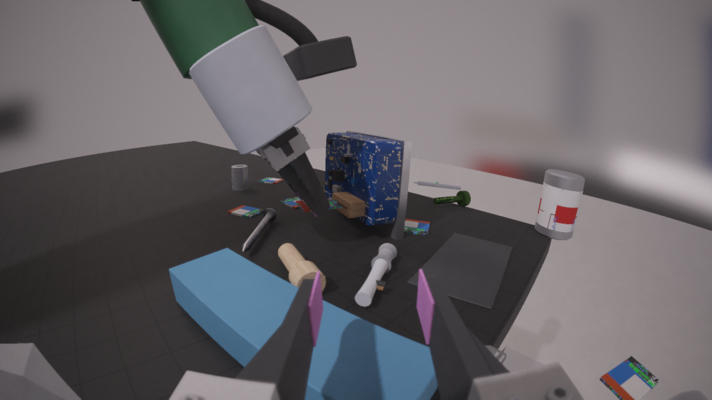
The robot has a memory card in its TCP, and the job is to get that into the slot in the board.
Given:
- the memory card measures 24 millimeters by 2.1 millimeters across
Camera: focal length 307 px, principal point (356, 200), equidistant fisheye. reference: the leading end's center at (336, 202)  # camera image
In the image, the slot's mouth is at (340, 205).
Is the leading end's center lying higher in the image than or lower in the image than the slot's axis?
higher

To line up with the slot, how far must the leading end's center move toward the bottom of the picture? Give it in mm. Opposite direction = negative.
+2.4

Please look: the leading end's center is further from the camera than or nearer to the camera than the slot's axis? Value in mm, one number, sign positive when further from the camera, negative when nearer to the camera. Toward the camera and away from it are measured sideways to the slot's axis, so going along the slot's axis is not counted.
-0.6

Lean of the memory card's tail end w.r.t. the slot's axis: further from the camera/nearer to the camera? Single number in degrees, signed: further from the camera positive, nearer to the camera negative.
+2

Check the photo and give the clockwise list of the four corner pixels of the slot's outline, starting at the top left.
(334, 199), (347, 207), (347, 211), (334, 202)

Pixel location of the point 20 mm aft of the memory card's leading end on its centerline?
(313, 204)

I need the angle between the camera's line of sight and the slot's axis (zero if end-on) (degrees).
65

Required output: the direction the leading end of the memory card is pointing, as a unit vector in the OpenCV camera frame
[0.90, -0.09, 0.43]

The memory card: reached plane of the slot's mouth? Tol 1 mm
no

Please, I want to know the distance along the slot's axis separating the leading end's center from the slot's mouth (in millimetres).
3.6

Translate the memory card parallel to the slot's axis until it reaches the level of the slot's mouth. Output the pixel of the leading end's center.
(340, 202)

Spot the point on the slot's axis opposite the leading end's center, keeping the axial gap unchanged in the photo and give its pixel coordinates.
(336, 205)

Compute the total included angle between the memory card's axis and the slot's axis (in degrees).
3
